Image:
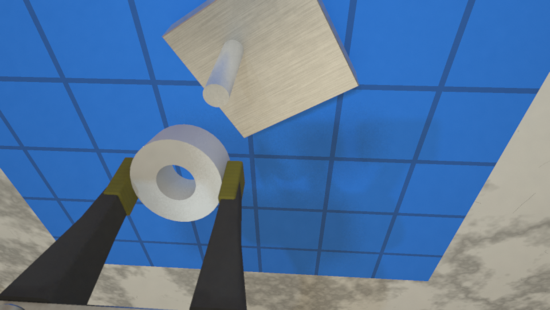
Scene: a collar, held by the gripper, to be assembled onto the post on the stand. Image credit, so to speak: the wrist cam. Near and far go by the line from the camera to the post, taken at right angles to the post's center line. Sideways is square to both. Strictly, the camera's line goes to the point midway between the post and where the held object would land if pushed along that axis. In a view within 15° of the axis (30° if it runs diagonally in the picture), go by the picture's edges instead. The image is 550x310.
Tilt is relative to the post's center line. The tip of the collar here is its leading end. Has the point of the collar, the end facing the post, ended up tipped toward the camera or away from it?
Away from it
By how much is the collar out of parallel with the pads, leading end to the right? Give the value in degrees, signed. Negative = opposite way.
+1
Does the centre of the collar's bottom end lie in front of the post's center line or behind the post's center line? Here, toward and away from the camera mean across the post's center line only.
behind
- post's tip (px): (215, 95)
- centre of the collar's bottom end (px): (189, 163)
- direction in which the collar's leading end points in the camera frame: [0.08, -0.43, 0.90]
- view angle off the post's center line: 34°
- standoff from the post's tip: 30.3 mm
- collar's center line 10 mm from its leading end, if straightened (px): (181, 184)
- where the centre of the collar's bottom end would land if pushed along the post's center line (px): (208, 115)
